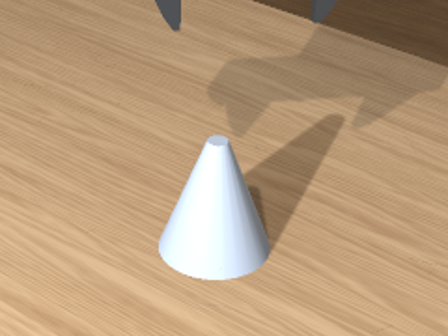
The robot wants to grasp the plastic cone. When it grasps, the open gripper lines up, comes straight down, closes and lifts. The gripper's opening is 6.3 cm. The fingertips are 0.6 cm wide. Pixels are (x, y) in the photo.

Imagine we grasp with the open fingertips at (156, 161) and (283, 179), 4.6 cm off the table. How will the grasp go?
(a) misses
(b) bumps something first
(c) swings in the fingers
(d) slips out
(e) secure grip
e
